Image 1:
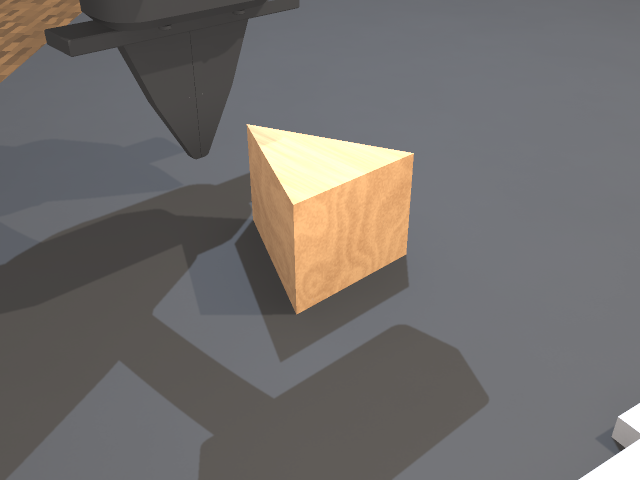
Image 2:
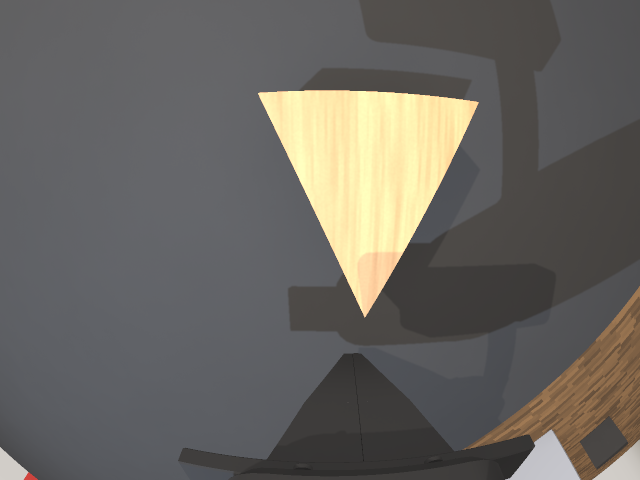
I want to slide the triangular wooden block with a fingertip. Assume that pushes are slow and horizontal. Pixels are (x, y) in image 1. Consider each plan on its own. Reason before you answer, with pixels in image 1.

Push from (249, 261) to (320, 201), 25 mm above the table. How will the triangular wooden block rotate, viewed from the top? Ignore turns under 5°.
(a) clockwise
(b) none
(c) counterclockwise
Center of mass: (317, 210)
The line of the push goes through the center of mass.
The fingertip meets that side 42° from head-on, so it slides along it, and the force ends up right of the center of mass.
That turns it counterclockwise.
Answer: c

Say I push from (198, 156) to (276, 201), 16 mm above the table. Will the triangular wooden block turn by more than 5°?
Center of mass: (317, 210)
The line of the push goes through the center of mass.
That leaves almost no lever to turn it.
Answer: No

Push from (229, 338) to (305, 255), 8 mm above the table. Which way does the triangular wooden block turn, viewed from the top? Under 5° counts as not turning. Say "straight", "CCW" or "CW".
Center of mass: (317, 210)
The line of the push goes through the center of mass.
The fingertip meets that side 46° from head-on, so it slides along it, and the force ends up right of the center of mass.
That turns it counterclockwise.
Answer: CCW
